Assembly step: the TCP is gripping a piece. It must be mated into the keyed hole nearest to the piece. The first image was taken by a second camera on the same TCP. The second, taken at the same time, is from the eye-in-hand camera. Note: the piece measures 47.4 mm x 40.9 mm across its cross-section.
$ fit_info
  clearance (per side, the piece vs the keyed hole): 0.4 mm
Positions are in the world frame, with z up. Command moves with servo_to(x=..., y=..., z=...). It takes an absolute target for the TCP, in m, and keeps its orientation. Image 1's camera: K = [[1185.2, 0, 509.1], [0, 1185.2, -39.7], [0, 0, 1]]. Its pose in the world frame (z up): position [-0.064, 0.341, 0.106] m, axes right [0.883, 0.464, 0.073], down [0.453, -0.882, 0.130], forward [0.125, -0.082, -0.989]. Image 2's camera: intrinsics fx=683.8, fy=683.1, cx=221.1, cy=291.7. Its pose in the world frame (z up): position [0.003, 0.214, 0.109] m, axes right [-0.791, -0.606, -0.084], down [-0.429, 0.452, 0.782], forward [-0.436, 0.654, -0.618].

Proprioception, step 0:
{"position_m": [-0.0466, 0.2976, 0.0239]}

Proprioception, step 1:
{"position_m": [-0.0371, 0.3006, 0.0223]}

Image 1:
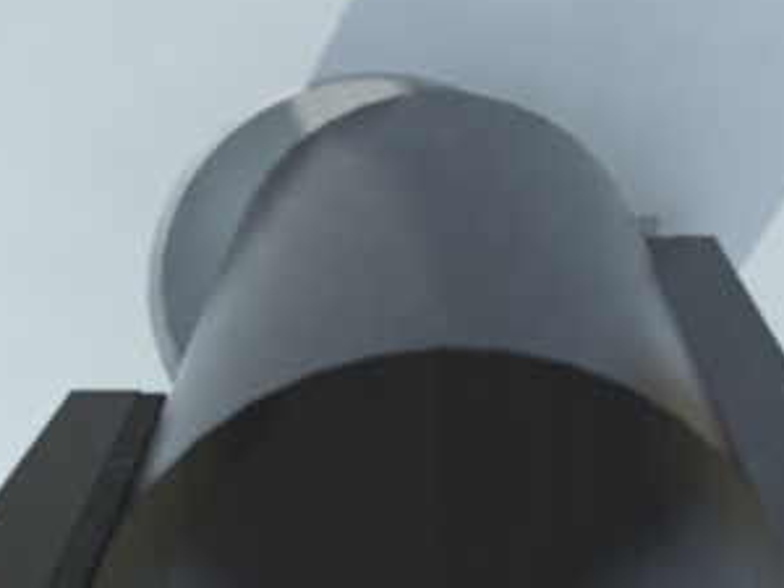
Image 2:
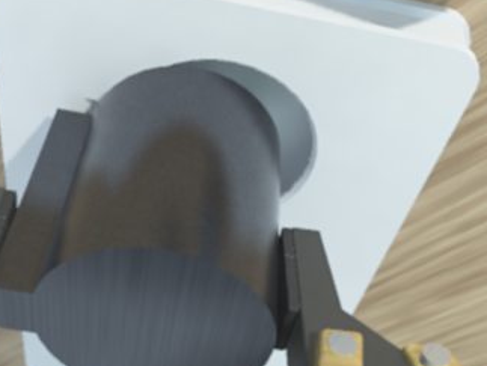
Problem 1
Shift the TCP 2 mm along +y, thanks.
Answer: servo_to(x=-0.0371, y=0.3026, z=0.0223)
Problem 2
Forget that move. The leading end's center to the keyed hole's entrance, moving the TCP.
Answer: servo_to(x=-0.0426, y=0.2974, z=0.0197)
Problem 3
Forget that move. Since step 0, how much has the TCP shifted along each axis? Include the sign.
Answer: [0.0095, 0.0030, -0.0016]
